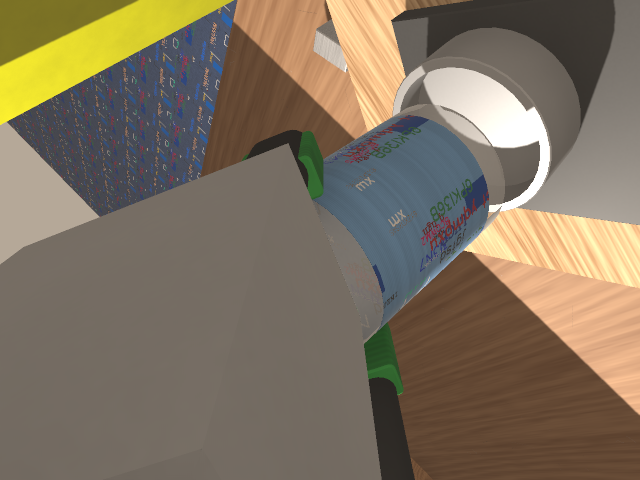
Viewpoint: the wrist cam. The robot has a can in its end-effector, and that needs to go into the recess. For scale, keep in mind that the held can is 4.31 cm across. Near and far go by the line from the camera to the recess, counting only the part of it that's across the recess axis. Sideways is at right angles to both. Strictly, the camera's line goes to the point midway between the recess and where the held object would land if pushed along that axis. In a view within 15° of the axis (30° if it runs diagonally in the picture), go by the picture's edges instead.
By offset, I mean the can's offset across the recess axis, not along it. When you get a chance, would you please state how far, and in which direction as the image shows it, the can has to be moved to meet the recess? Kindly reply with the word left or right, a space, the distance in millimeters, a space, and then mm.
left 1.5 mm
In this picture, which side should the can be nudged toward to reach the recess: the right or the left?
It should be nudged toward the left.
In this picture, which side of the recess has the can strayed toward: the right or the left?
It has strayed toward the right.
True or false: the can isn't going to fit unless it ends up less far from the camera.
False
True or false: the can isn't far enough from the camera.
True
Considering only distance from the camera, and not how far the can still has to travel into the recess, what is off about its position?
It is too close to the camera
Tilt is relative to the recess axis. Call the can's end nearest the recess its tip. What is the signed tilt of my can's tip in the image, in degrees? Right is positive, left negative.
5.5°
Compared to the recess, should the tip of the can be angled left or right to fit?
Left.
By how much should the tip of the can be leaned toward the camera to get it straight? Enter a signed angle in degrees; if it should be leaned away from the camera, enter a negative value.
3.9°
